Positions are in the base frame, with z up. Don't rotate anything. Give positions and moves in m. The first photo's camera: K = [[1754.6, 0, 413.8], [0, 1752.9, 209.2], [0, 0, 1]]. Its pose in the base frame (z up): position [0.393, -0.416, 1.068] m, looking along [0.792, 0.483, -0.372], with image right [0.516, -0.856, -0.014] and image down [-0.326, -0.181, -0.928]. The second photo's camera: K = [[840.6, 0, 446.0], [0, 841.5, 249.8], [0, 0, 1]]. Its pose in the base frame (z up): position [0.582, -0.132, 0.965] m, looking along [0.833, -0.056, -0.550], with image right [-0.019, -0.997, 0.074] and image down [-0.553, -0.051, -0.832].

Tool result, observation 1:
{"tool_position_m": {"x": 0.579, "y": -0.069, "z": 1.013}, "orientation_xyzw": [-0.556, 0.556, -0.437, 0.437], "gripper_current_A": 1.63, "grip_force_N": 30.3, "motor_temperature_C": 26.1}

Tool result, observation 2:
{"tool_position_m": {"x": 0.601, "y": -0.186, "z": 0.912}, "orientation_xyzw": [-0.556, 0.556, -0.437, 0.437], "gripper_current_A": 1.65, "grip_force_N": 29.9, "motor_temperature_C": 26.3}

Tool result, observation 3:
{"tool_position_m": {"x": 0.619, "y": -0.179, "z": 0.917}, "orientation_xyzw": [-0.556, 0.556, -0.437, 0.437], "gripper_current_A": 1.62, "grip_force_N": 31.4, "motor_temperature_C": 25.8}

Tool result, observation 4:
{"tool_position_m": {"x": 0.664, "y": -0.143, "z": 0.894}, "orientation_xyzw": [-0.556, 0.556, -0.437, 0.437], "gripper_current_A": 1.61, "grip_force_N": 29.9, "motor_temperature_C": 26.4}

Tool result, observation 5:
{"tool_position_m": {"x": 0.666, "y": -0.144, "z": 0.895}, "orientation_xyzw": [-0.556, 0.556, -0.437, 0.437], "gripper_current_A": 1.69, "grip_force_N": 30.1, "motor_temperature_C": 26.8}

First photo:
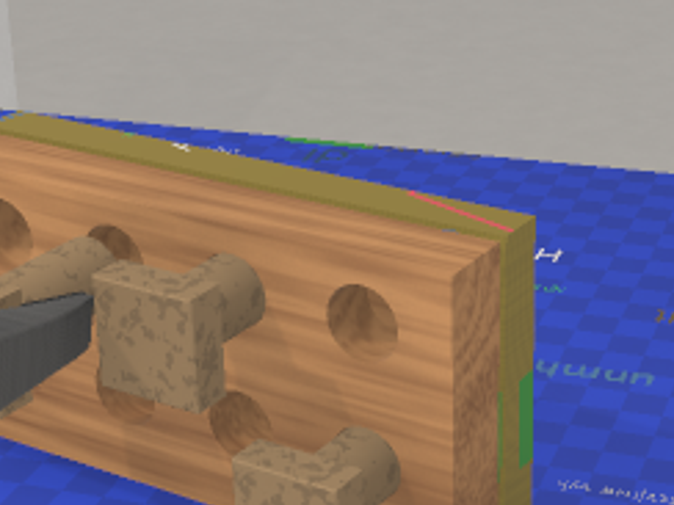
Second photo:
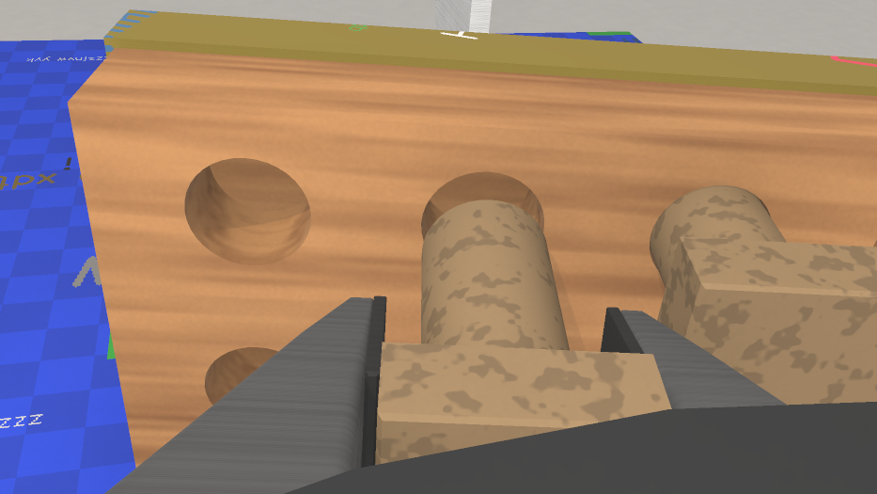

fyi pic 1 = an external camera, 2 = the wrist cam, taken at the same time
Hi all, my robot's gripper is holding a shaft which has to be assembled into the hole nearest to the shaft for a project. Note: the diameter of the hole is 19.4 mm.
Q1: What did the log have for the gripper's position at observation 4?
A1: {"x": 0.664, "y": -0.143, "z": 0.894}
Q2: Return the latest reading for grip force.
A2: 30.1 N
